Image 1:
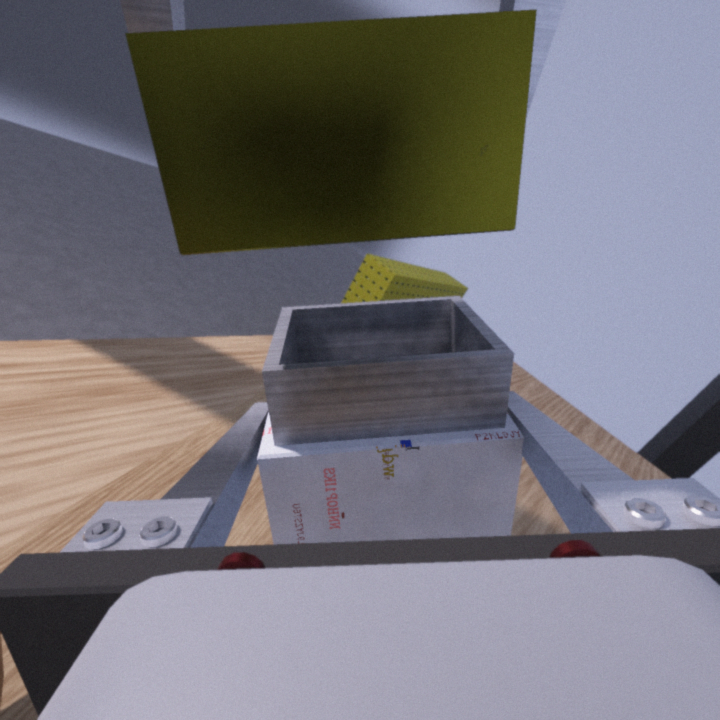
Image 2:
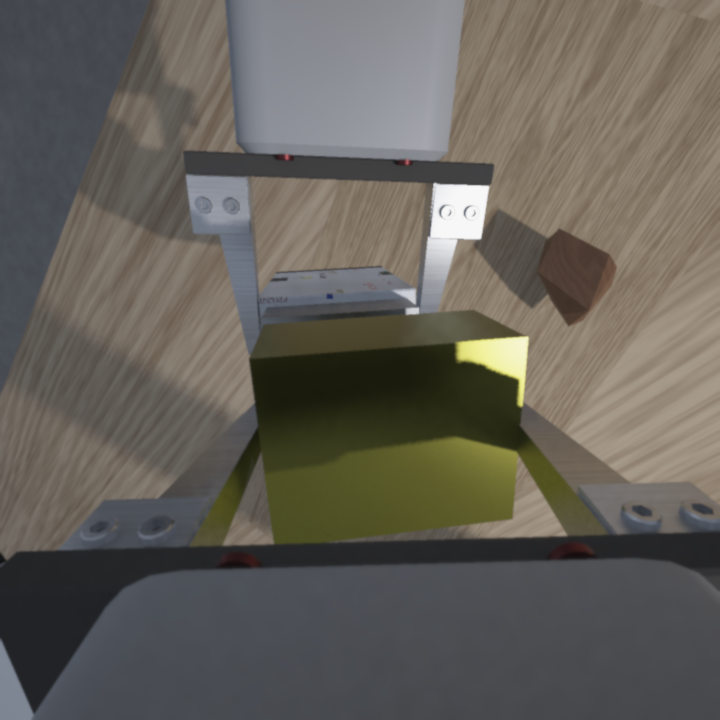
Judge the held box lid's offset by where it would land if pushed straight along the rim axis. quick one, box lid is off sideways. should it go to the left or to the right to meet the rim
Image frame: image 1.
to the right
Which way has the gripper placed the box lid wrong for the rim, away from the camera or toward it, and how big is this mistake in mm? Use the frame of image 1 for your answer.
Toward the camera, 1.4 mm.
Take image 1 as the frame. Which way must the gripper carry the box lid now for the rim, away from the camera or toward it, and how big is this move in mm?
Away from the camera, 1.4 mm.
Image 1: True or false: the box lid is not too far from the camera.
True
